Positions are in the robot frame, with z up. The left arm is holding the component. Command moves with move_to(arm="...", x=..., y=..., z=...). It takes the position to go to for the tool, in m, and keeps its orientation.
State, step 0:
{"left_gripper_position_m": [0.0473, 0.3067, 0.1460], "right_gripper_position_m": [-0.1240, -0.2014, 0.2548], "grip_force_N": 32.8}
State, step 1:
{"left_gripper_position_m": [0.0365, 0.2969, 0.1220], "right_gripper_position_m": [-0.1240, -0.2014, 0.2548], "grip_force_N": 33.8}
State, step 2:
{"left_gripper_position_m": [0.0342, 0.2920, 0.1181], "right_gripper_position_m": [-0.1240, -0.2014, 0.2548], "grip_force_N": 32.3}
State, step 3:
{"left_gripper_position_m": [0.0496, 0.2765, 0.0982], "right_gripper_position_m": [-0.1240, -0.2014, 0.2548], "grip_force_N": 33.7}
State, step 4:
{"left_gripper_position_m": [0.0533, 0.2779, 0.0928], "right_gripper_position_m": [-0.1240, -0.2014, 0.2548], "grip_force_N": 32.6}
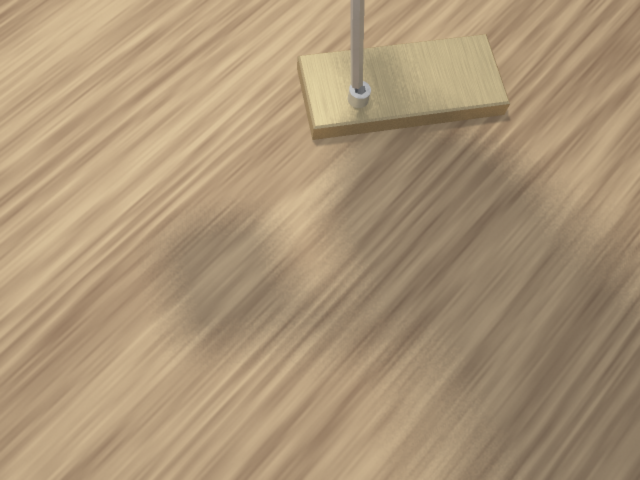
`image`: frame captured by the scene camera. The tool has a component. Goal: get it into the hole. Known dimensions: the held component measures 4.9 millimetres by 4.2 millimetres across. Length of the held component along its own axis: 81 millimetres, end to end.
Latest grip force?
32.6 N
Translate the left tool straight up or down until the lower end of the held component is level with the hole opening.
move_to(arm="left", x=0.0533, y=0.2779, z=0.0841)
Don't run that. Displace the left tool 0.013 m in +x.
move_to(arm="left", x=0.0663, y=0.2779, z=0.0928)
